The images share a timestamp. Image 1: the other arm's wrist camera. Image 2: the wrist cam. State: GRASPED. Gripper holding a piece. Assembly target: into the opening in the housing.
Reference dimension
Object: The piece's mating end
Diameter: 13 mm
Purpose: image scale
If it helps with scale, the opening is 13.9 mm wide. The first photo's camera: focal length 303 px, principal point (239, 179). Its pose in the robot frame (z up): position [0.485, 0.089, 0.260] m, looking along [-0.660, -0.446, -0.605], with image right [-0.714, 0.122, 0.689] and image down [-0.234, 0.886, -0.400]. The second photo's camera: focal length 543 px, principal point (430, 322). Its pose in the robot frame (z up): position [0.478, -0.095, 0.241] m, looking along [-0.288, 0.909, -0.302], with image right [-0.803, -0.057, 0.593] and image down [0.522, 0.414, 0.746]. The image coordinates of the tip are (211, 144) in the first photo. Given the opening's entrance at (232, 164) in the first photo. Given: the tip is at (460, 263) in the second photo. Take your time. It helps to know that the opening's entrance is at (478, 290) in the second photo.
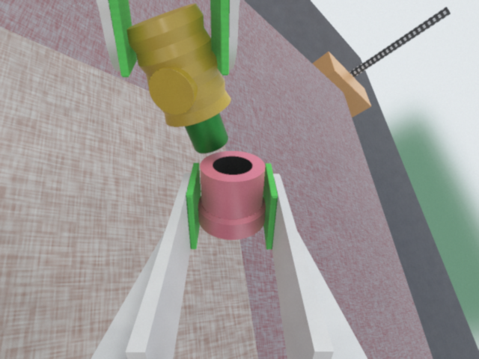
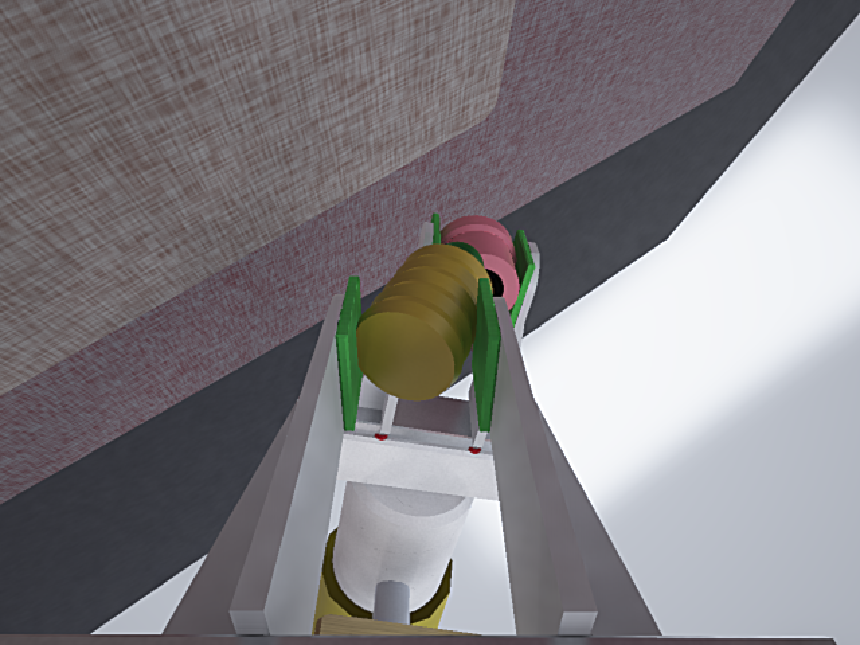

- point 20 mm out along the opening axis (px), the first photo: (233, 108)
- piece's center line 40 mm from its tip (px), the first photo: (165, 27)
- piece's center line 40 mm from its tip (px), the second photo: (407, 349)
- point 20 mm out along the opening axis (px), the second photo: (485, 331)
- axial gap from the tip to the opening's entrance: 3.7 mm
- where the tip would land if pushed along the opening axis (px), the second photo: (459, 257)
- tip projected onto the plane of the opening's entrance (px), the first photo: (212, 153)

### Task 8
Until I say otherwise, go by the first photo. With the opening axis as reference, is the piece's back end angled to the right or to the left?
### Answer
left

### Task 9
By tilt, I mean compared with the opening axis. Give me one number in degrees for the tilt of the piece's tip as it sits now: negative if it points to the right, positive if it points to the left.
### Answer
-18°

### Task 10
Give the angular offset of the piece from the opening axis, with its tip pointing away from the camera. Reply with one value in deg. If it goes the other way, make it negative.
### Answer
3

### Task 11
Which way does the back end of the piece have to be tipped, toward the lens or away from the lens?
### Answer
Away from the lens

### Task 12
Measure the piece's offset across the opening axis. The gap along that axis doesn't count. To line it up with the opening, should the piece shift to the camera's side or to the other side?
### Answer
the camera's side

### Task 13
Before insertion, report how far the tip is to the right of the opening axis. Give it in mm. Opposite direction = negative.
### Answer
-7.3
